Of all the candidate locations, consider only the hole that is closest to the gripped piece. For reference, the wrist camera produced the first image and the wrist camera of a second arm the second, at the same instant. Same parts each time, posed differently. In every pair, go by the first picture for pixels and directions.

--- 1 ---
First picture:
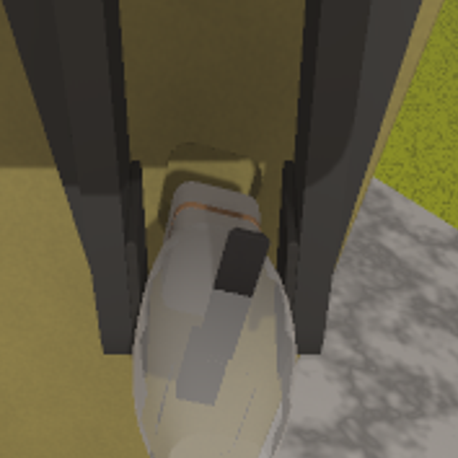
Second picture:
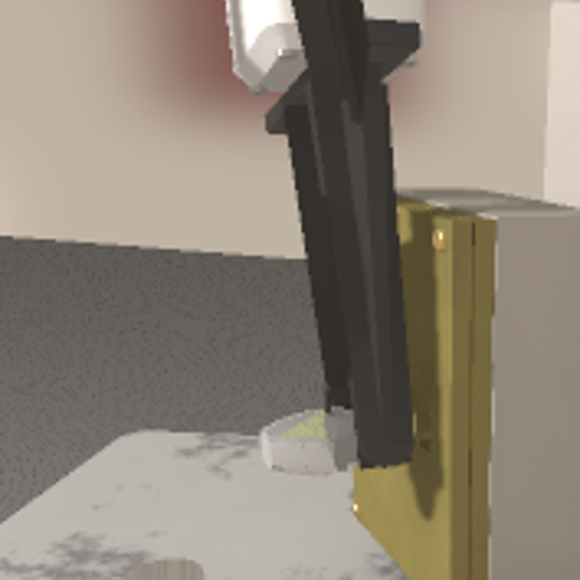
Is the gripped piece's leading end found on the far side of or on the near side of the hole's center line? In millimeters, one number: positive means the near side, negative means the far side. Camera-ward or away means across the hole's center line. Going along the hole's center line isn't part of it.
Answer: 0.0
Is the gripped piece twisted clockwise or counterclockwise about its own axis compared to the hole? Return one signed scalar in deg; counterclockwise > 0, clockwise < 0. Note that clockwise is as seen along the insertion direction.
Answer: 0.0
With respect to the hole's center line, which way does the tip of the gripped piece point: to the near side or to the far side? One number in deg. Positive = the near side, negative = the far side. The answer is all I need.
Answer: +0.1
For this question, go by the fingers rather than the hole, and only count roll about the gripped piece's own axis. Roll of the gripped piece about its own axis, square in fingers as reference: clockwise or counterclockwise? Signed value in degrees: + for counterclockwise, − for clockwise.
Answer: -14.6
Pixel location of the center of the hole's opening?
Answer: (209, 198)

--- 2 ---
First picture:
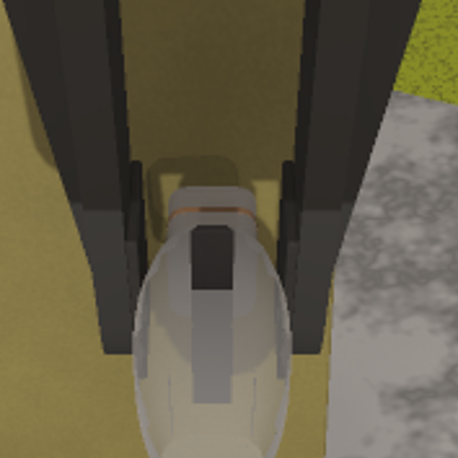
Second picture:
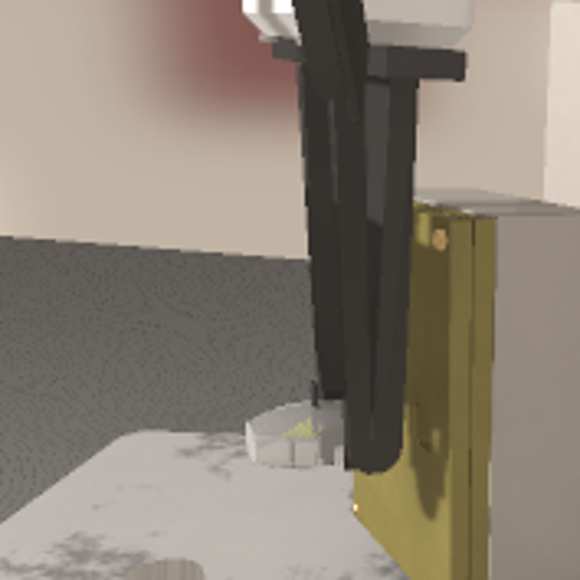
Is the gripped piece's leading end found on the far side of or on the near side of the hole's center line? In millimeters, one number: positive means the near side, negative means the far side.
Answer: +3.8
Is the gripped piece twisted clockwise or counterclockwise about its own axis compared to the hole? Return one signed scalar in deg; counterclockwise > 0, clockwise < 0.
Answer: -3.9
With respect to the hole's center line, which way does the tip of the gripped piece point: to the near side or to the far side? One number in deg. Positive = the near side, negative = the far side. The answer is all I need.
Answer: 0.0
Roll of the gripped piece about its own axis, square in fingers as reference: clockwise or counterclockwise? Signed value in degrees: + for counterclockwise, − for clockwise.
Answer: 0.0
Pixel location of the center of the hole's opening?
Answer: (193, 204)

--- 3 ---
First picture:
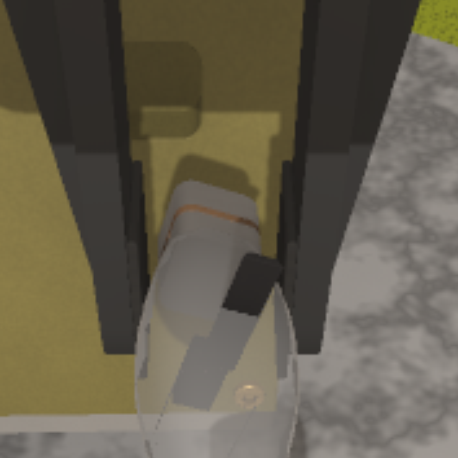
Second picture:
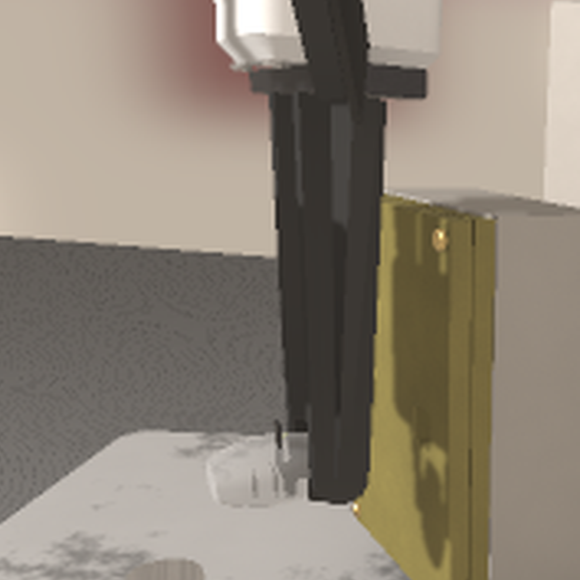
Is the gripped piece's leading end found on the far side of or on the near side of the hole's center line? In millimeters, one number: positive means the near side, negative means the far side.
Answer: -2.5
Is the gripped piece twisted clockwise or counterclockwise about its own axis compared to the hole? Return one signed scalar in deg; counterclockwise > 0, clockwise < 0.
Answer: -19.0
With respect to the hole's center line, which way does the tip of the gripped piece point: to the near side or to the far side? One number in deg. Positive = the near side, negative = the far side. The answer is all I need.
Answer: +2.7
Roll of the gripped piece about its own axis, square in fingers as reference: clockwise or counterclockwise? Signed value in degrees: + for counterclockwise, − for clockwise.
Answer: -19.1
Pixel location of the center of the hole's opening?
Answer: (155, 93)

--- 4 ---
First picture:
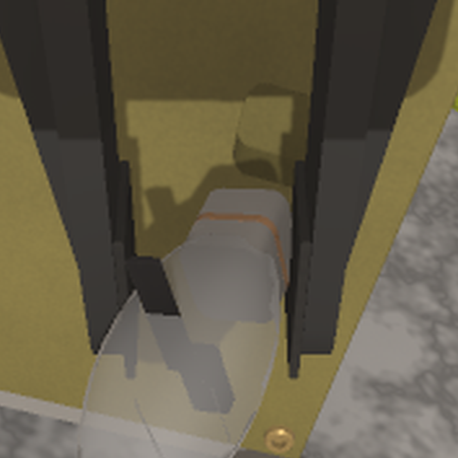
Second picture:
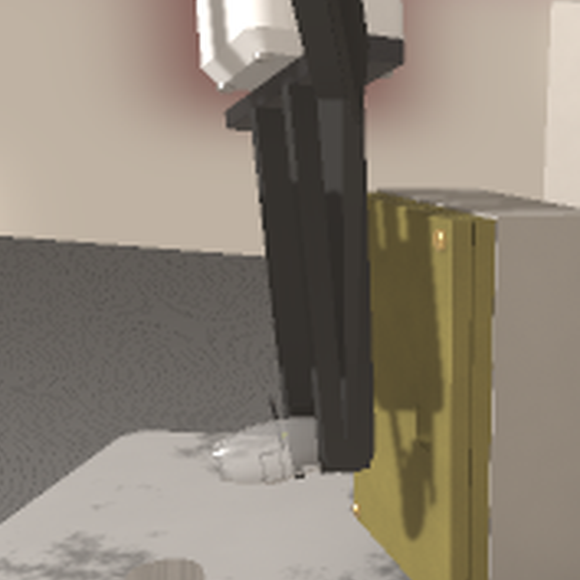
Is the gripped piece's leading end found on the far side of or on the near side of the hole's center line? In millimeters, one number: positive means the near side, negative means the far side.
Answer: +0.6
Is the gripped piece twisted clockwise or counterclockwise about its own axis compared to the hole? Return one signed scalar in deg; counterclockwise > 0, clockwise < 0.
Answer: +27.0
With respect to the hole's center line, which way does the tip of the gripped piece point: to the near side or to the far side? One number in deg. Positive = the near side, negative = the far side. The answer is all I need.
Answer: +8.0
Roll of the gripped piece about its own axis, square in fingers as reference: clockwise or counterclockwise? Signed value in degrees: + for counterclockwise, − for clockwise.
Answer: +16.4
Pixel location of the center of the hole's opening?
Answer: (283, 140)

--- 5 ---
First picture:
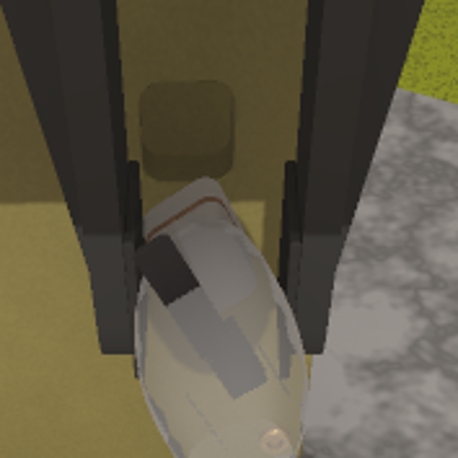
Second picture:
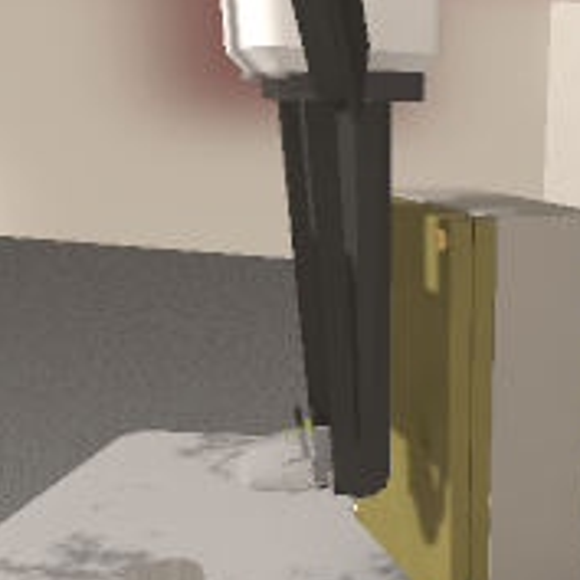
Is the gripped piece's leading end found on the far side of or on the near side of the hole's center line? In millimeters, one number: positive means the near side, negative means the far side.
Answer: -4.3
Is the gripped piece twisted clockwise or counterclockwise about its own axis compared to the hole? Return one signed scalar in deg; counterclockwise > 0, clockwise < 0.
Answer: +28.6
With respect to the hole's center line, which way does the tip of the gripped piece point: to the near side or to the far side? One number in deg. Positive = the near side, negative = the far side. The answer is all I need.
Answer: -0.6
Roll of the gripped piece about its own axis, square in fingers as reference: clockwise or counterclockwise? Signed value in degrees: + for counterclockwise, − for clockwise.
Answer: +28.7
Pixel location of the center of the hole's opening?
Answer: (187, 134)

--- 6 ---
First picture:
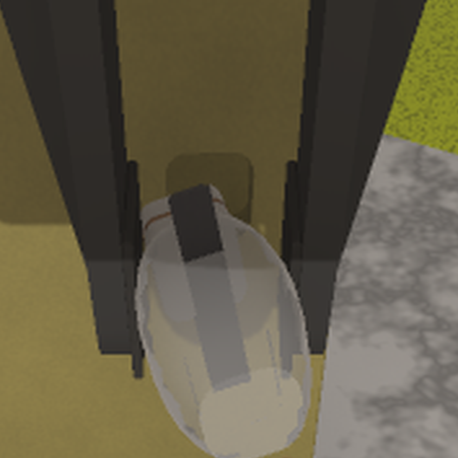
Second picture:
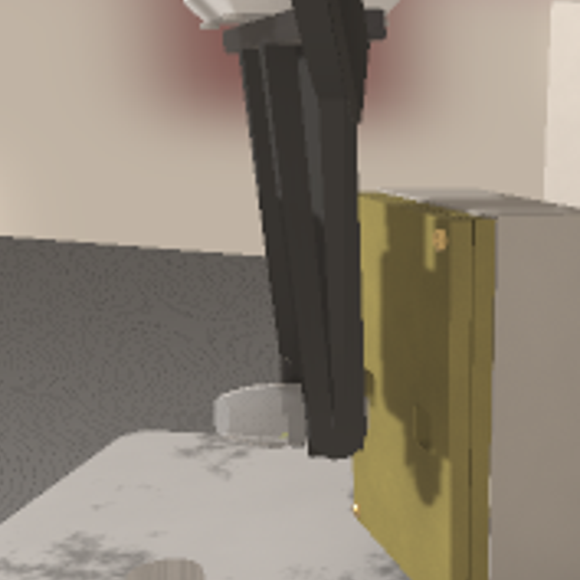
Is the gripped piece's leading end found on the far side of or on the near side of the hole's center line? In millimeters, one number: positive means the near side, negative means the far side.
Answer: +6.4
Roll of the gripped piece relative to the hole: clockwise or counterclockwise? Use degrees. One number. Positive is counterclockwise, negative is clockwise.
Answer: +12.1
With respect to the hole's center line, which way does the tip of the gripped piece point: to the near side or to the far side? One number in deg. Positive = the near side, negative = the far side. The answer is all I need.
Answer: -7.5
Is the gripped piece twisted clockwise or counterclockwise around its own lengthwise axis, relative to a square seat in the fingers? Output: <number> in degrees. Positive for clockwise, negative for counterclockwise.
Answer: -13.0
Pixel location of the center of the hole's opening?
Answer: (209, 198)
